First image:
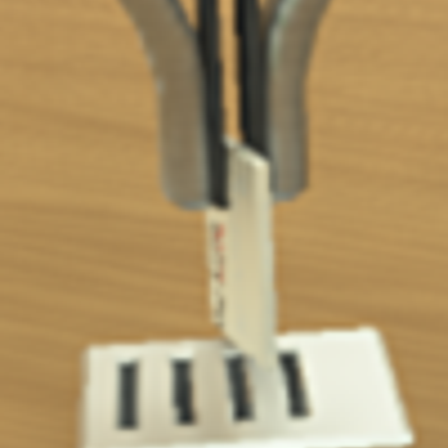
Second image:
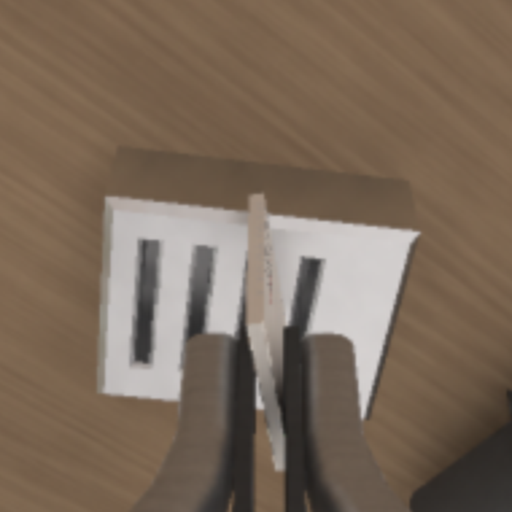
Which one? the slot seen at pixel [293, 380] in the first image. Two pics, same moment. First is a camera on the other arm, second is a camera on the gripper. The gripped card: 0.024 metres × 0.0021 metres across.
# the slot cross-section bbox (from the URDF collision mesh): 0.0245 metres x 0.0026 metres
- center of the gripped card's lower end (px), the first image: (244, 345)
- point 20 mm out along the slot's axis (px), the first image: (289, 255)
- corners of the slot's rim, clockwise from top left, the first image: (279, 348), (295, 347), (309, 415), (291, 416)
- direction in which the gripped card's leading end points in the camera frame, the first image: [0.02, 0.94, 0.34]
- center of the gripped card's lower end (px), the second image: (268, 263)
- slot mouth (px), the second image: (300, 323)
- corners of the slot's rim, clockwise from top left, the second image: (304, 260), (321, 262), (297, 381), (281, 379)
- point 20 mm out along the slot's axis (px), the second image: (304, 411)
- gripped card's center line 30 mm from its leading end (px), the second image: (270, 391)
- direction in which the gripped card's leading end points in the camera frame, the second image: [0.00, -0.56, 0.83]
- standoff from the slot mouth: 1.1 mm
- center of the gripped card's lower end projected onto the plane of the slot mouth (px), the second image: (269, 259)
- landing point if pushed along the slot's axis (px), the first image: (244, 351)
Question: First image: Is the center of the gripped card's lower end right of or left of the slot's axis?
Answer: left
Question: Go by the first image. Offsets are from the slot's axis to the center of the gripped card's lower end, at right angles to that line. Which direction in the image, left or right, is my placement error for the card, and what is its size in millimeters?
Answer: Left, 7.3 mm
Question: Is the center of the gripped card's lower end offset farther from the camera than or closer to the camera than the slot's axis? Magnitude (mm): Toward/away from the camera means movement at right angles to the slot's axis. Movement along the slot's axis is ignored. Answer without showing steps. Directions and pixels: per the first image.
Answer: farther, 11.4 mm
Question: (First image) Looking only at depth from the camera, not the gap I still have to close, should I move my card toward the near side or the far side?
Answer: Toward the near side.
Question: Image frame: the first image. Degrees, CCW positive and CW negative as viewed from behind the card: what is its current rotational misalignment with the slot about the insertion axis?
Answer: 16.4°
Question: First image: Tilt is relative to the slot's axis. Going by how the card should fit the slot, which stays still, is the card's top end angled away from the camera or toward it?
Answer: The top end is angled 2.9 degrees away from the camera.
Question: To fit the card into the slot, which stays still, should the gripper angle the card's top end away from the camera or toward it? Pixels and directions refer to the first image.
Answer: Angle the top end 2.9 degrees toward the camera.
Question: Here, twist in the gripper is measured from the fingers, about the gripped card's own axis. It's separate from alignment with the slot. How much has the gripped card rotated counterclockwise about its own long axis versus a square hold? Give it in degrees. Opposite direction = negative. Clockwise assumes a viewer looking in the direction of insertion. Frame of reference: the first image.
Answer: 8.7
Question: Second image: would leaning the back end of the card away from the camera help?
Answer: yes
